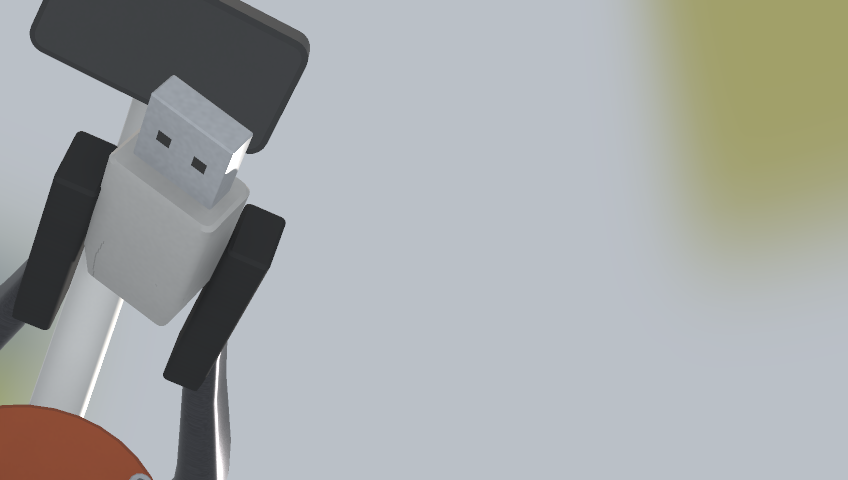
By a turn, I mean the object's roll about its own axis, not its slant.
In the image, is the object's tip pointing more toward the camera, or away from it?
Toward
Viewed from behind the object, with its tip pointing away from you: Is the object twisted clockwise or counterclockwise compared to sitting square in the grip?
Counterclockwise
